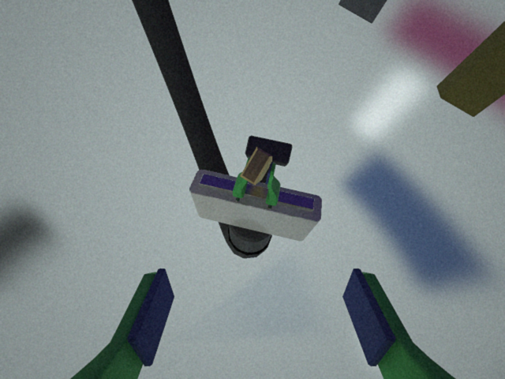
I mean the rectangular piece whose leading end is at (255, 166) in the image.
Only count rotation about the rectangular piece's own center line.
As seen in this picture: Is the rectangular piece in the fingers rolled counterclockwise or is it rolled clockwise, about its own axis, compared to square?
Clockwise

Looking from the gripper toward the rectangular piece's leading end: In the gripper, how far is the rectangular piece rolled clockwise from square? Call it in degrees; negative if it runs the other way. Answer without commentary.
-18.5

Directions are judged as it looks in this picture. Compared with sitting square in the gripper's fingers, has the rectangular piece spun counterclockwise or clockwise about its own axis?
Clockwise
